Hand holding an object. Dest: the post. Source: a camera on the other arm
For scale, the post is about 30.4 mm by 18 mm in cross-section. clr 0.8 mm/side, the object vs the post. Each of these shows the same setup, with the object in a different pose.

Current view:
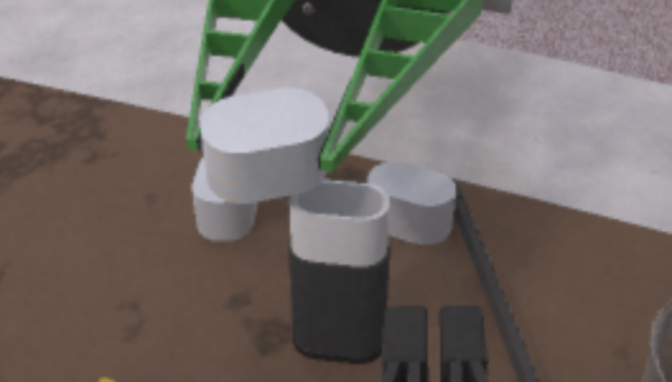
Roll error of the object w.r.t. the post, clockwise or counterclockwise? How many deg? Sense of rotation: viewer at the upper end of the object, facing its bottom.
Counterclockwise, 26°
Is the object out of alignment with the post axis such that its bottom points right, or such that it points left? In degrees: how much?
Left, 1°
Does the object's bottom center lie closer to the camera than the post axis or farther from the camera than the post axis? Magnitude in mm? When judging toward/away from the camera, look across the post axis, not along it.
Farther, 4 mm

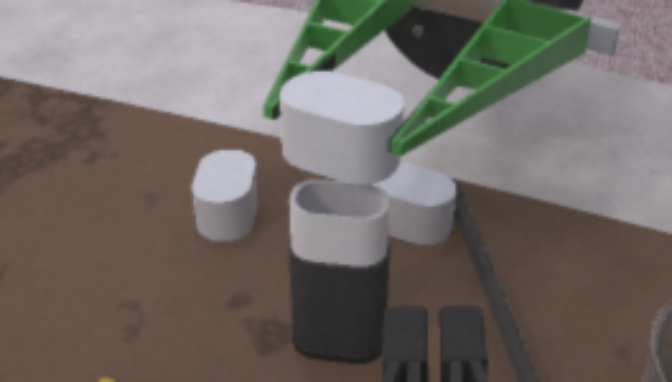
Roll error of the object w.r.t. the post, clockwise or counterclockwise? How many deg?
Clockwise, 19°
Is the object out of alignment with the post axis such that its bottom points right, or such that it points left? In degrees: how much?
0°
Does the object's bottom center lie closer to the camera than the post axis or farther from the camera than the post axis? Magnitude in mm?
Farther, 7 mm

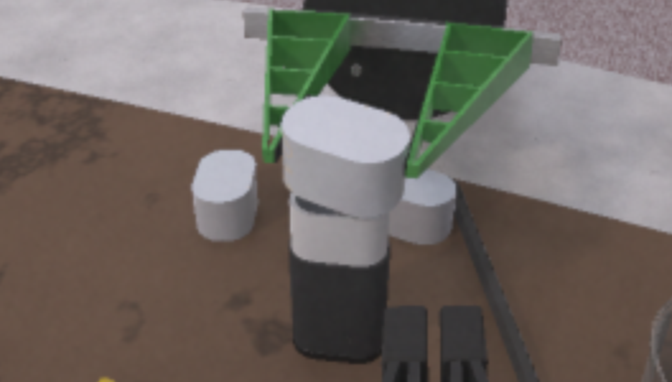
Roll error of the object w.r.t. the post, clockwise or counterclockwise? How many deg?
Clockwise, 17°
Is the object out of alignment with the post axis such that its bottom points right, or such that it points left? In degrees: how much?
Left, 1°
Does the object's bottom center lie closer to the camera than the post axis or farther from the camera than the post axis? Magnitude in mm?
Closer, 2 mm

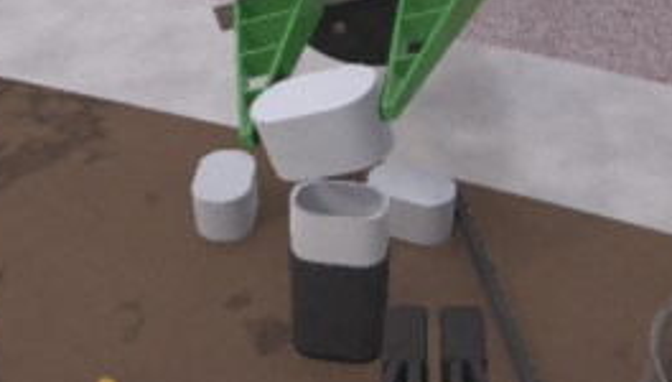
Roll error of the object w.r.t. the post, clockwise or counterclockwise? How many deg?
0°
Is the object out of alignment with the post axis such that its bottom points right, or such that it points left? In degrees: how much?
Right, 18°
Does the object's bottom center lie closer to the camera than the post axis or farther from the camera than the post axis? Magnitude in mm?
Closer, 2 mm

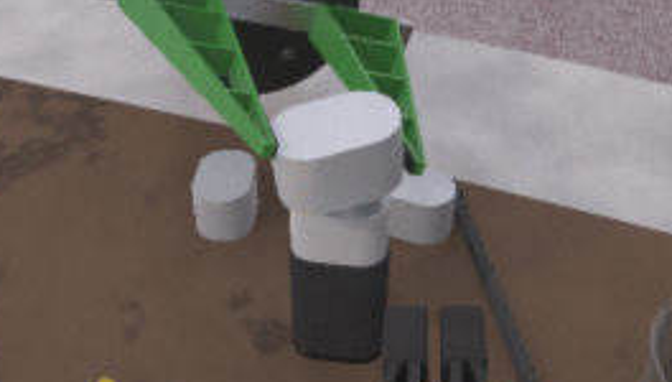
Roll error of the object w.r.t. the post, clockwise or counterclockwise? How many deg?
Counterclockwise, 26°
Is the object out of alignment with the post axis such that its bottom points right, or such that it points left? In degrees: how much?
Right, 6°
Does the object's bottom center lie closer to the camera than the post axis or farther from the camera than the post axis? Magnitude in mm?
Closer, 8 mm

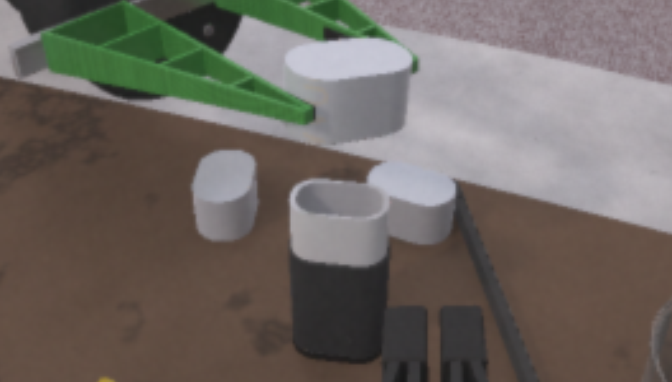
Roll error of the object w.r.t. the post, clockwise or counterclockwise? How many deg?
Counterclockwise, 30°
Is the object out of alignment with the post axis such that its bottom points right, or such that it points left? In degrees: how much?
Left, 2°
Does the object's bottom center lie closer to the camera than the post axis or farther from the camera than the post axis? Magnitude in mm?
Farther, 8 mm

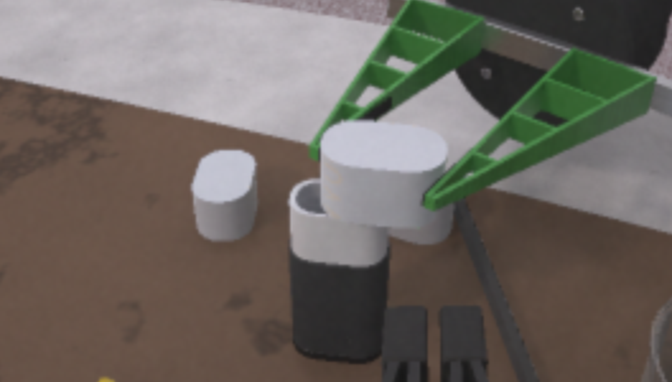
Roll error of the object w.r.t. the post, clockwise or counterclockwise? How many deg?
Counterclockwise, 1°
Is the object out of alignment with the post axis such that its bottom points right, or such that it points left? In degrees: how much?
Left, 1°
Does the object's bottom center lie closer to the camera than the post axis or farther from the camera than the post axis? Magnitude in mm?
Closer, 1 mm

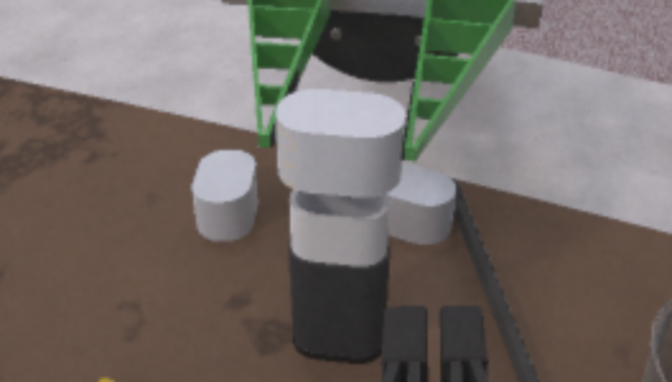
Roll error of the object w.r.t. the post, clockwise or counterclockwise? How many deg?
0°
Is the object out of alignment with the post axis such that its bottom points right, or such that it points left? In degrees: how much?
0°
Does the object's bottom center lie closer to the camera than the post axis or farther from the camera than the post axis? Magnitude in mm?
0 mm
